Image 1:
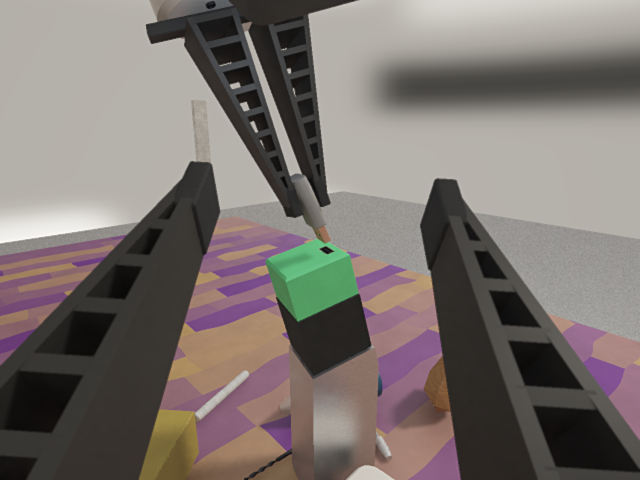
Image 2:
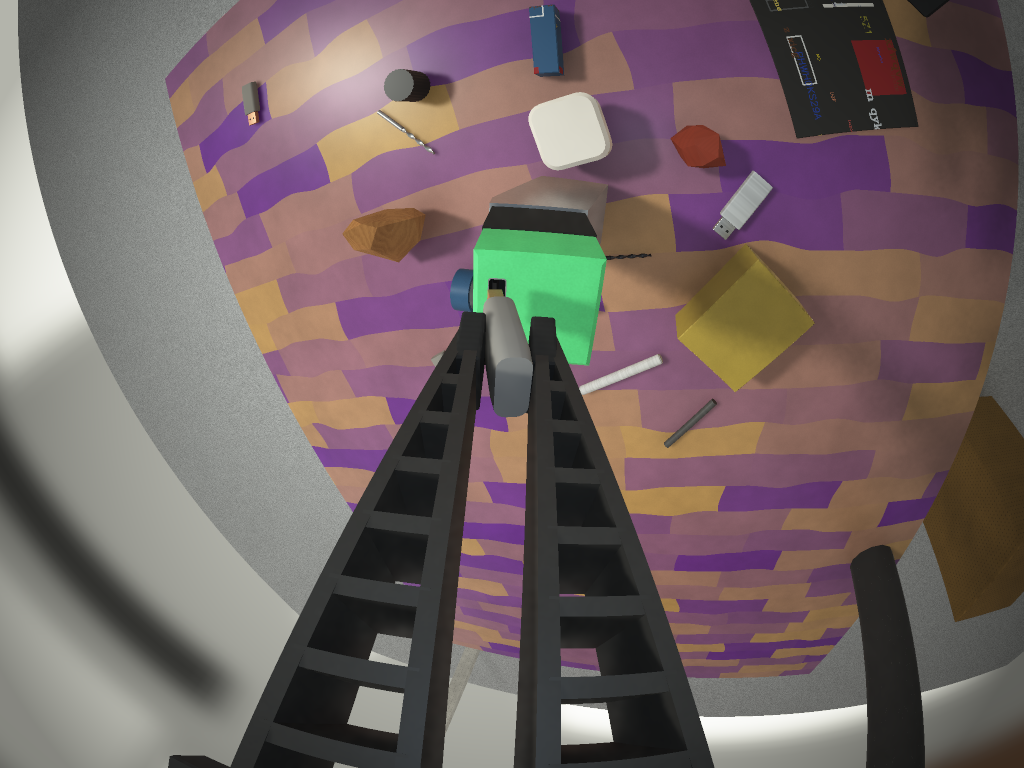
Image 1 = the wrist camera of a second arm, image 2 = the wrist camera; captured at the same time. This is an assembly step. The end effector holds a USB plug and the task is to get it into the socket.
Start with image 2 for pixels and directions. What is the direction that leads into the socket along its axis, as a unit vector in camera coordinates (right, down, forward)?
[0.06, -0.59, 0.81]
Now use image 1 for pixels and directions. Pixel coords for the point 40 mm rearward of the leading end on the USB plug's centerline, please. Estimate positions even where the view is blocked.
(297, 182)
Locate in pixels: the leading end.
(324, 239)
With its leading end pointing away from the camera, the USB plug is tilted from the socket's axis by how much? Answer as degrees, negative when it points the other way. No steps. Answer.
4
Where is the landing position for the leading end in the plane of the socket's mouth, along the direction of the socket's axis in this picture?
(326, 250)
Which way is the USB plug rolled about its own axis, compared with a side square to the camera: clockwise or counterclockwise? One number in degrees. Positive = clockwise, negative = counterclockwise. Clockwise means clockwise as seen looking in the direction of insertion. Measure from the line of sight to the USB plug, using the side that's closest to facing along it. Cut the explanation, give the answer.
-15
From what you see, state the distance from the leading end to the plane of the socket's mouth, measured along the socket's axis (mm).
7 mm
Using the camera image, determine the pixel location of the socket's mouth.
(326, 250)
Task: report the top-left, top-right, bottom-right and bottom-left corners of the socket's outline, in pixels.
(318, 249), (325, 246), (334, 251), (327, 254)
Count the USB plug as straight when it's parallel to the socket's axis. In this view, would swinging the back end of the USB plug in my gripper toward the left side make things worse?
Yes
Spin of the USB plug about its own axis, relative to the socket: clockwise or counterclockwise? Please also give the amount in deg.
clockwise, 1°
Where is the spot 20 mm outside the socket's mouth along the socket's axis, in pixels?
(319, 220)
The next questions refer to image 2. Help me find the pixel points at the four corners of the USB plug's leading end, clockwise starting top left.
(487, 289), (502, 289), (500, 323), (486, 323)
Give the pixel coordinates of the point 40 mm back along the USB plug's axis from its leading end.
(510, 380)
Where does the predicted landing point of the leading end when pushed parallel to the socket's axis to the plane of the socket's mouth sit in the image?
(495, 297)
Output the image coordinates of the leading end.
(493, 306)
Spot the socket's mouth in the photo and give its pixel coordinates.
(496, 297)
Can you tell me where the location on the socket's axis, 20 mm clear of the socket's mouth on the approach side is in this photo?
(491, 325)
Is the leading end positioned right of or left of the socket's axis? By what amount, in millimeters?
0 mm
